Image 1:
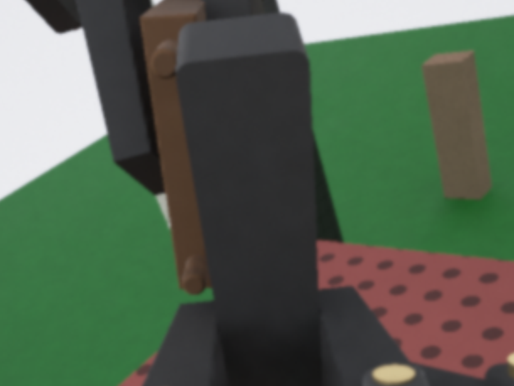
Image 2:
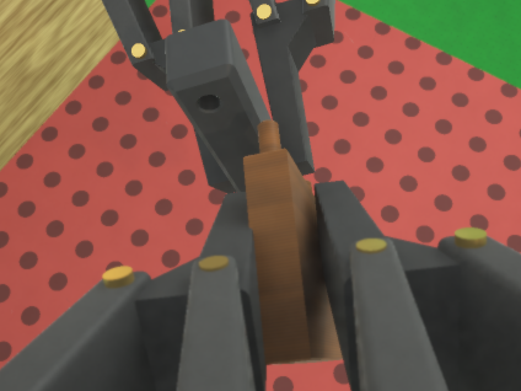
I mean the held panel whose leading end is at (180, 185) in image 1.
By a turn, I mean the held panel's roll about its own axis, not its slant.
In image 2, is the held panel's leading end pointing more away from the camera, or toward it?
away

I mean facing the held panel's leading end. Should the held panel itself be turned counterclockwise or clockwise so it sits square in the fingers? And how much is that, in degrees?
counterclockwise, 11.4°

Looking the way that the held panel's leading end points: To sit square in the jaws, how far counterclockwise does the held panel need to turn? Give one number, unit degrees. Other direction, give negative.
-11.4

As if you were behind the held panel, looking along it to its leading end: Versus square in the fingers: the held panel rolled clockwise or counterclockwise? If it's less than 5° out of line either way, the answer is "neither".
counterclockwise
